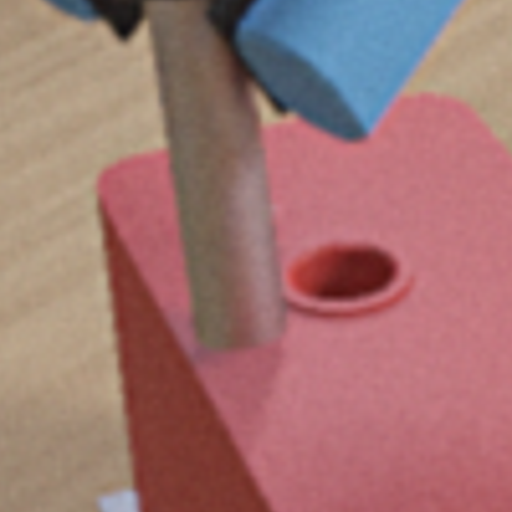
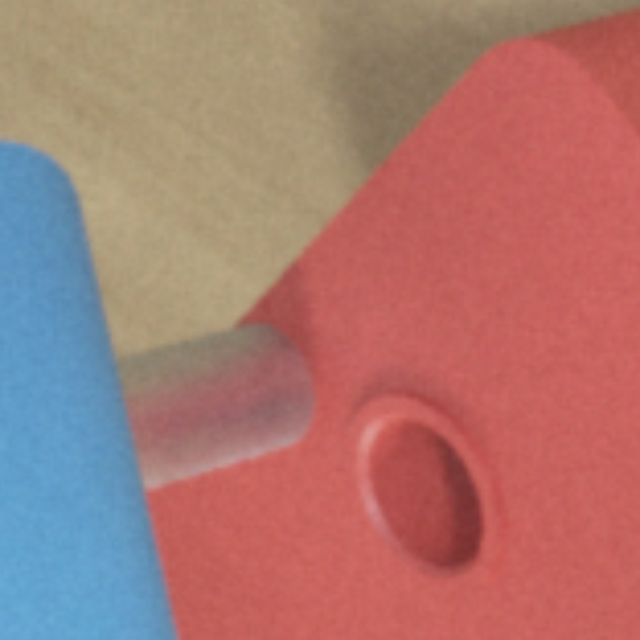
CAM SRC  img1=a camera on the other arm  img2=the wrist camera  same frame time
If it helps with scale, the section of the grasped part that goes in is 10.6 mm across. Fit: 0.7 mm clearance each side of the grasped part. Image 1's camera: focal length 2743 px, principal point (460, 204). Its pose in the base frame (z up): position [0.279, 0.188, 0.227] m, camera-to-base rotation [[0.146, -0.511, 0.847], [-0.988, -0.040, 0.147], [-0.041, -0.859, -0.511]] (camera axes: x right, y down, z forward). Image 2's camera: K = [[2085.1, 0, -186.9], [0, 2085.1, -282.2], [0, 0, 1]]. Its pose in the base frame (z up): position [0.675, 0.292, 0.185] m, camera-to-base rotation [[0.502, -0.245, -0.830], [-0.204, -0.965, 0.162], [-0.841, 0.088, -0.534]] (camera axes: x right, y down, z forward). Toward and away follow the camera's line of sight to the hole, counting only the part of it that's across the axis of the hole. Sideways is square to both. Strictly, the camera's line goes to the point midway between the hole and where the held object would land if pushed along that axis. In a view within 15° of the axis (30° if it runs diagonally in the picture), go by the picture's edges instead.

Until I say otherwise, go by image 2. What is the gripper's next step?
Tilt the grasped part's back end 2° down in the image and 7° away from the camera, pivoting on its leading end. Shift the grasped part 12.4 mm down in the image and 11.2 mm towards the camera. Then guide it straight in.

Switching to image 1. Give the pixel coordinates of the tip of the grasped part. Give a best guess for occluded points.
(241, 329)

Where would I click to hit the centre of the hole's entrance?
(343, 271)

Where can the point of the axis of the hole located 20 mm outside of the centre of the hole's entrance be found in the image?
(332, 121)

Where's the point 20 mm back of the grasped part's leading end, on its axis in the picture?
(218, 166)

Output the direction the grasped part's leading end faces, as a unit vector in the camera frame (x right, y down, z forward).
[0.09, 0.91, 0.40]

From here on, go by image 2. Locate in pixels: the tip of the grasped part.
(267, 384)

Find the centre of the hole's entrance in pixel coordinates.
(418, 495)

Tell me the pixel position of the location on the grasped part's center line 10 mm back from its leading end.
(189, 406)

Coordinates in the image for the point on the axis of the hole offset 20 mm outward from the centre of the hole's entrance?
(240, 570)

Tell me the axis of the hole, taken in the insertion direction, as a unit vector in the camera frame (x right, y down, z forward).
[0.84, -0.09, 0.53]

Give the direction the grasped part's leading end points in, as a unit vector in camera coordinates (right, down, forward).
[0.79, 0.01, 0.61]

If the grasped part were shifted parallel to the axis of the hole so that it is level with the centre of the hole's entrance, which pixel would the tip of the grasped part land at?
(274, 382)

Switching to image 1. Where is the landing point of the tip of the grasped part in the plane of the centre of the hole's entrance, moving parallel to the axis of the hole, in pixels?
(242, 335)

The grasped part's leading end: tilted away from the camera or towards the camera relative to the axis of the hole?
Towards

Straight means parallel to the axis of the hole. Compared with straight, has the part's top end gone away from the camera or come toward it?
Away
